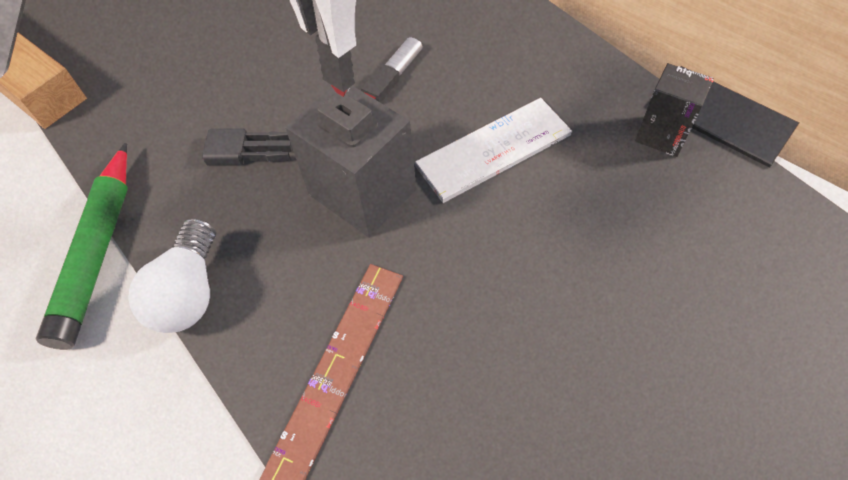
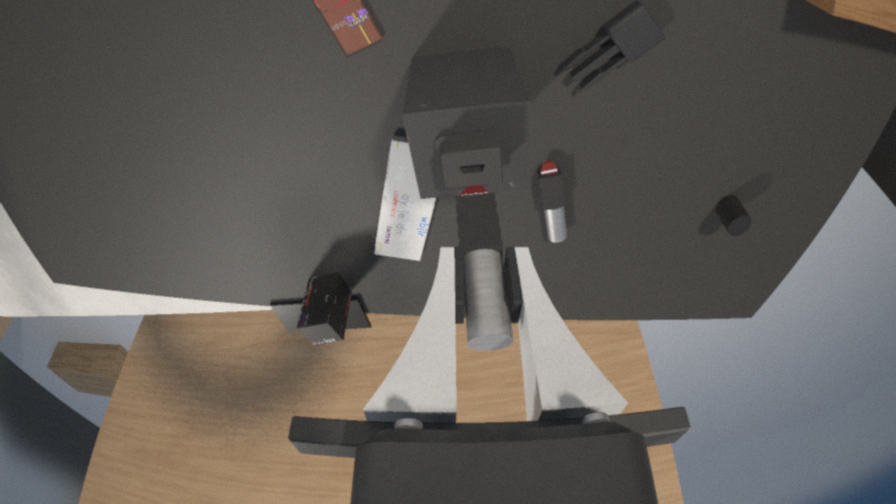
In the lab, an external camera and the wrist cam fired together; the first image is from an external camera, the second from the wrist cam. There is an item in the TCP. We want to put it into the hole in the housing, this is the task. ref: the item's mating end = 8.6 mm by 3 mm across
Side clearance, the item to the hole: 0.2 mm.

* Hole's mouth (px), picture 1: (344, 109)
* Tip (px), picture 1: (340, 93)
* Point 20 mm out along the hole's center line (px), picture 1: (337, 78)
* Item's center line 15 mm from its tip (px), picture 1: (336, 67)
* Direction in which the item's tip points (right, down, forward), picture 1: [0.01, 0.57, 0.82]
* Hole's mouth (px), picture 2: (472, 169)
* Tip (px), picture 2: (473, 187)
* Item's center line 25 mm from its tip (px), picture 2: (480, 244)
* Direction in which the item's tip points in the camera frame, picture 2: [-0.04, -0.77, 0.64]
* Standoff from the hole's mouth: 10.3 mm
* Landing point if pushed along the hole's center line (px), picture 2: (472, 169)
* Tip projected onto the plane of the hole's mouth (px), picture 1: (344, 109)
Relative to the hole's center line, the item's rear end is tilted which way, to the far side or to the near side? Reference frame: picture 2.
Far side
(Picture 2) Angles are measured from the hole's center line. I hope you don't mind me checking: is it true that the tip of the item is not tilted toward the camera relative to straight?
No
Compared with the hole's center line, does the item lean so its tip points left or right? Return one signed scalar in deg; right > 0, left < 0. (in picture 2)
-1
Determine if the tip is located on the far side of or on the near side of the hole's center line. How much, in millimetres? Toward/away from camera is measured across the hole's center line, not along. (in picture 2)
0.0 mm
